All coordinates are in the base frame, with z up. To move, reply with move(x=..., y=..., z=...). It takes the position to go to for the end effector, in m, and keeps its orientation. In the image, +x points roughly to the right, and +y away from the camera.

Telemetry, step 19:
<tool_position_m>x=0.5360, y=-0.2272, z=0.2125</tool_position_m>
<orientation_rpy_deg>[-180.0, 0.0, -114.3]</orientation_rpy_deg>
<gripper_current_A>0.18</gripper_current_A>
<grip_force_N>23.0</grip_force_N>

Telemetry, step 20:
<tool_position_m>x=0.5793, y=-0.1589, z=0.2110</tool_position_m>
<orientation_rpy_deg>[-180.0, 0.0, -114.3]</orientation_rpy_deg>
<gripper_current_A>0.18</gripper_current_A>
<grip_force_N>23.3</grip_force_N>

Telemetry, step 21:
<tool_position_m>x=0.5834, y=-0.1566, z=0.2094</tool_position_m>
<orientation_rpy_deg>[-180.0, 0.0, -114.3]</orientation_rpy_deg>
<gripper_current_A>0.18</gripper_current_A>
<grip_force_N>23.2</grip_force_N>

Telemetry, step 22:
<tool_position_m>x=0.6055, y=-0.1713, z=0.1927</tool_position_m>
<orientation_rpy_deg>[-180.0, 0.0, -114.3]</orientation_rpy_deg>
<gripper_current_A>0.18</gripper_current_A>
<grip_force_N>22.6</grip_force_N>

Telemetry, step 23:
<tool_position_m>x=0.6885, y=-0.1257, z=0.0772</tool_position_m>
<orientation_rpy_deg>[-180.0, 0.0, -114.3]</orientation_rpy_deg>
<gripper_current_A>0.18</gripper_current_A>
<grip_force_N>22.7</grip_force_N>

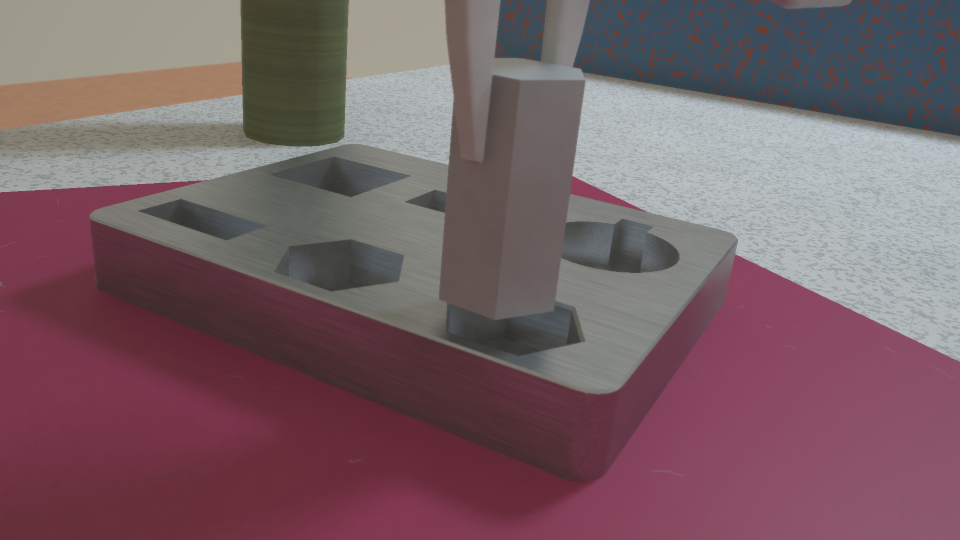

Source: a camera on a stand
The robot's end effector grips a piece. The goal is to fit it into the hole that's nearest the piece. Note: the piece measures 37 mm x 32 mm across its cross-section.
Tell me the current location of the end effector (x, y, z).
x=0.6885, y=-0.1257, z=0.0772
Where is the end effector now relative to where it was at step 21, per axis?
x=0.1051, y=0.0309, z=-0.1322
